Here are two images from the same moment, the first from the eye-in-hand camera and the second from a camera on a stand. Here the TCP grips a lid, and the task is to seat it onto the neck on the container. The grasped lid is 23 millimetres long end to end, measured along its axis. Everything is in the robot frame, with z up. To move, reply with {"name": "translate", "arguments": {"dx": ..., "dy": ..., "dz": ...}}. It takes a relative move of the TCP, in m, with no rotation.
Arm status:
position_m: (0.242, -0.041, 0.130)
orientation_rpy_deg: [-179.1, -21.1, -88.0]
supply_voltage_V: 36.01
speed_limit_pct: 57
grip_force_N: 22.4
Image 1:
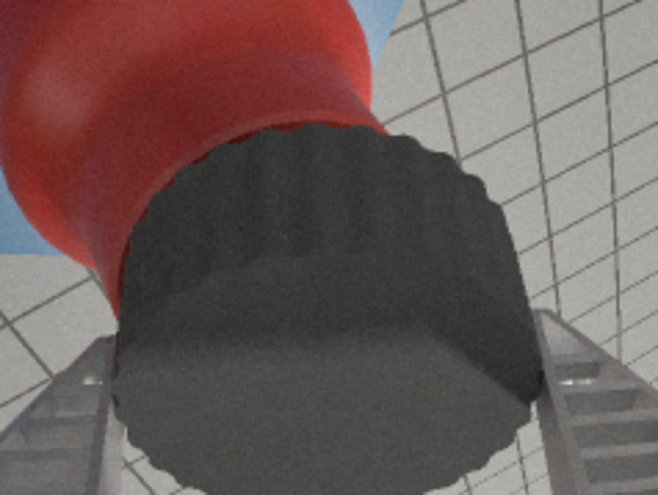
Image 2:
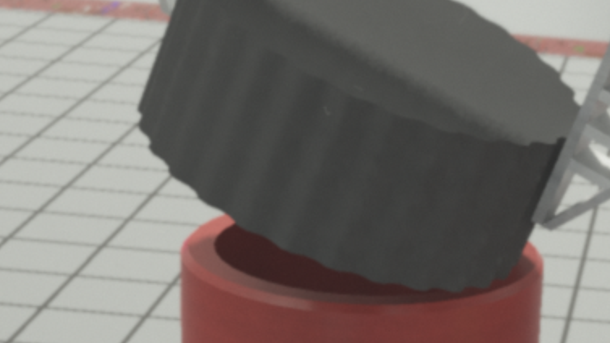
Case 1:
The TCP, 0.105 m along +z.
{"name": "translate", "arguments": {"dx": 0.000, "dy": 0.000, "dz": 0.105}}
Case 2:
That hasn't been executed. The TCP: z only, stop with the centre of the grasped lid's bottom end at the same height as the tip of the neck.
{"name": "translate", "arguments": {"dx": 0.000, "dy": 0.000, "dz": -0.010}}
